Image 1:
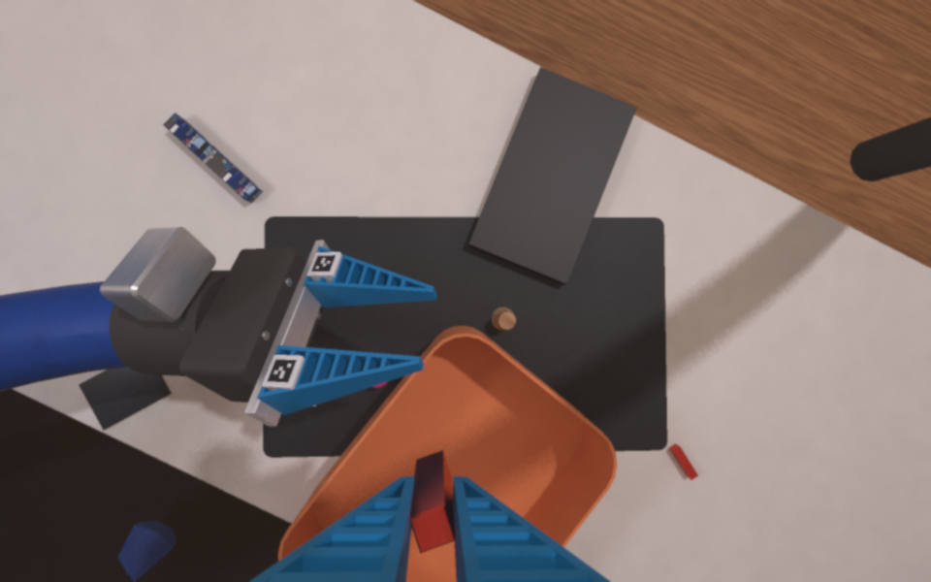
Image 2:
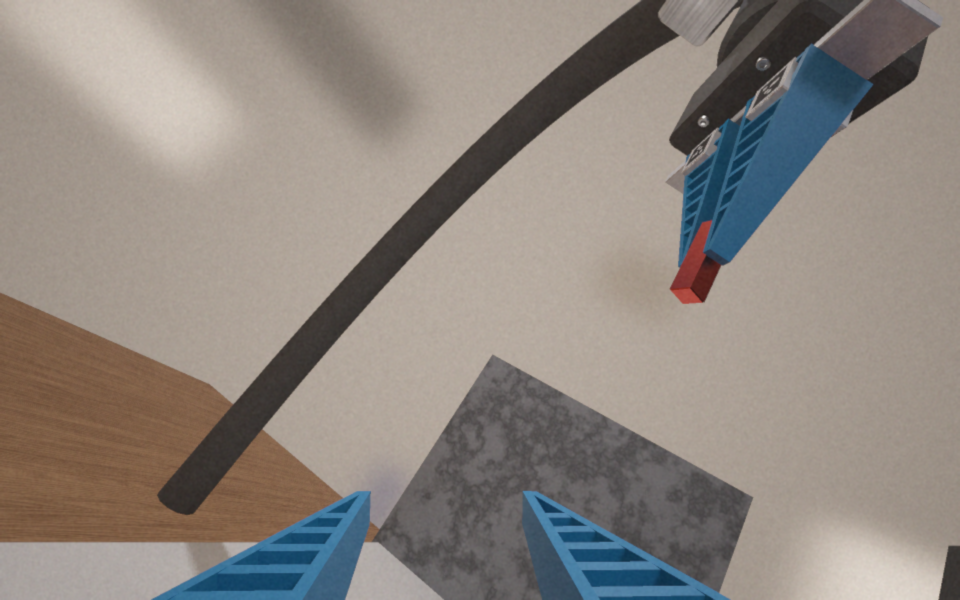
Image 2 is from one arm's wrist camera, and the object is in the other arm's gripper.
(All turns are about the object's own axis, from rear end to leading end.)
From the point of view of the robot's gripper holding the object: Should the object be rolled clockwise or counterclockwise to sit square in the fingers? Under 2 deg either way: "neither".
clockwise
